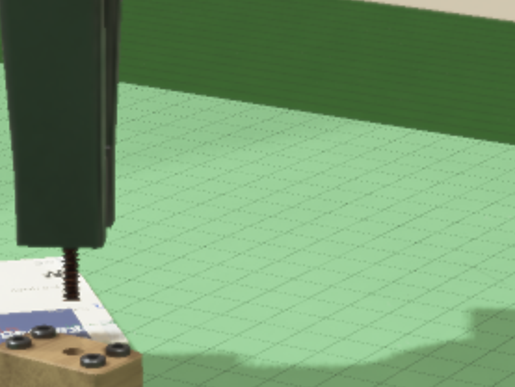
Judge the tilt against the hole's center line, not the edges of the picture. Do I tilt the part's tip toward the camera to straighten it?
No.
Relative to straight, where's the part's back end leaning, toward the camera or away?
It's leaning away from the camera.
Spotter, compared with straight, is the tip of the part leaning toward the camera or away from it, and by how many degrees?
Toward the camera, 15°
